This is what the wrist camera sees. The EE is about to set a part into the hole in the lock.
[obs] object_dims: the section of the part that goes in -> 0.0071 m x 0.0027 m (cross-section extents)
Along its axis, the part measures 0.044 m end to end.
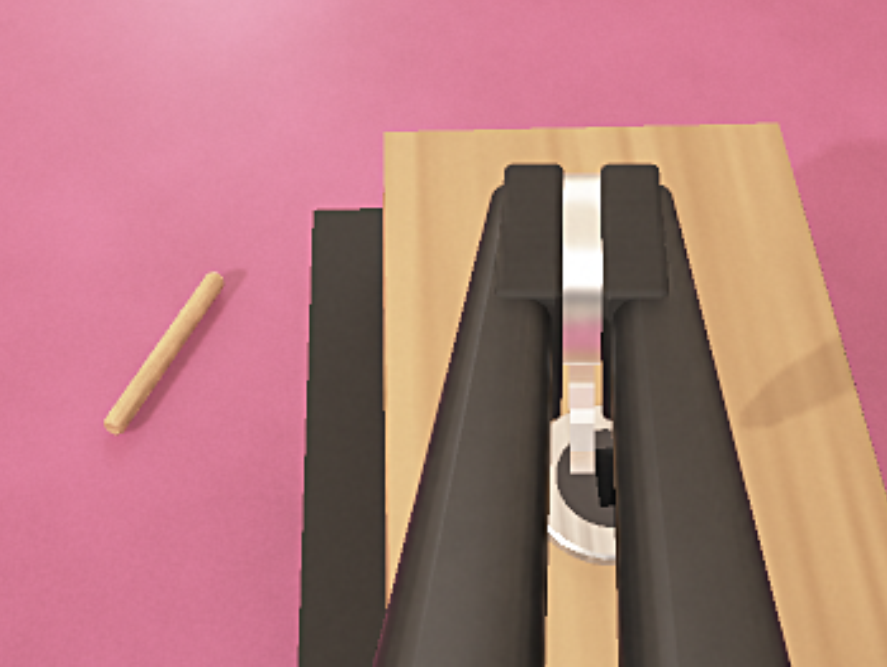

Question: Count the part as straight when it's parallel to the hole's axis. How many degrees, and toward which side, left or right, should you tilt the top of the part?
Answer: 5 degrees, right

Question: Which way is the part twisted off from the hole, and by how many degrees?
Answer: Clockwise, 6°

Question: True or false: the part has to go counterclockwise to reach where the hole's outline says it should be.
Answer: True.

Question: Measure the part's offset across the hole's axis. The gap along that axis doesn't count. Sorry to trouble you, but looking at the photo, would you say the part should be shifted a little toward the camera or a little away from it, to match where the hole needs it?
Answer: away

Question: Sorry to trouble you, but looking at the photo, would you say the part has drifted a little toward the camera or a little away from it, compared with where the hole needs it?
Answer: toward

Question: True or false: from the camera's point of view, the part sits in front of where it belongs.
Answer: True

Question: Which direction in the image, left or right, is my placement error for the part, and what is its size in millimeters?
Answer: Left, 3.4 mm

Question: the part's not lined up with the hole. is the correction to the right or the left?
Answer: to the right
